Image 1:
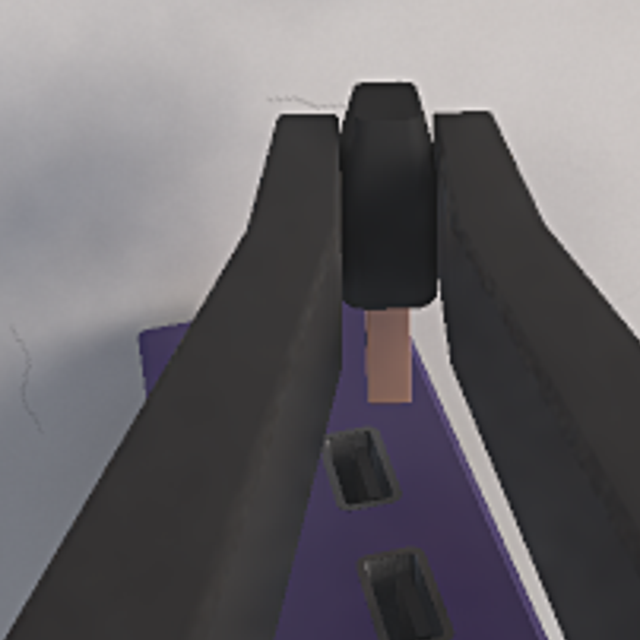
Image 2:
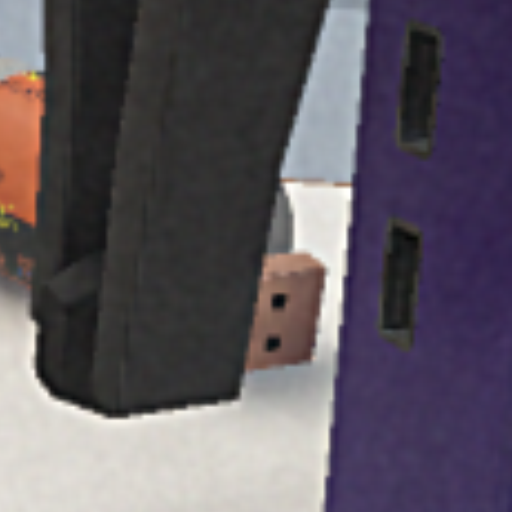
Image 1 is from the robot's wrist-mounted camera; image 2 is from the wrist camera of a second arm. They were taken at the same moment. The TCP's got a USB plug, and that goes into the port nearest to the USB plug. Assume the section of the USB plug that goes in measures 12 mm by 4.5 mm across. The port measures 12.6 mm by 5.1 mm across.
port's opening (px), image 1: (358,467)
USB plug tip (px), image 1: (387,376)
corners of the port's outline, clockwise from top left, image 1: (325,439), (370,430), (394,497), (346,506)
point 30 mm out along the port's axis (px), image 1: (333,217)
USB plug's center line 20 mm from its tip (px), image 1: (386,205)
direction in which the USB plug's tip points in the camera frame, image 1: [0.01, 0.96, 0.28]
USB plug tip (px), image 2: (311,306)
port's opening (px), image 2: (400,283)
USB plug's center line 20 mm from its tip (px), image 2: (149,328)
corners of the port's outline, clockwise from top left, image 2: (391,222), (419,235), (408,344), (381,330)
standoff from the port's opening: 8.5 mm
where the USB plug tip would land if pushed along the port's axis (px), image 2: (373,298)
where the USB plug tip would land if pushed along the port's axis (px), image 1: (393,443)
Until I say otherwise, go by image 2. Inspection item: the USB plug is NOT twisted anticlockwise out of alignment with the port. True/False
True
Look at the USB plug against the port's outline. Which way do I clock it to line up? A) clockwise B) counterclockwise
B
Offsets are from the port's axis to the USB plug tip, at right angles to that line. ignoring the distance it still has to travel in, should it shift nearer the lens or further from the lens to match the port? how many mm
nearer the lens, 5.4 mm
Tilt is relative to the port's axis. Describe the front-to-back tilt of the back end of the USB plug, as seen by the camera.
Leaning away from the camera
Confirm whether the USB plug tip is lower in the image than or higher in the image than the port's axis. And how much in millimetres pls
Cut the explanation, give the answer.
1.2 mm lower
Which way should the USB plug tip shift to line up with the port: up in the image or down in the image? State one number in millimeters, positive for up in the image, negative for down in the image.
1.2
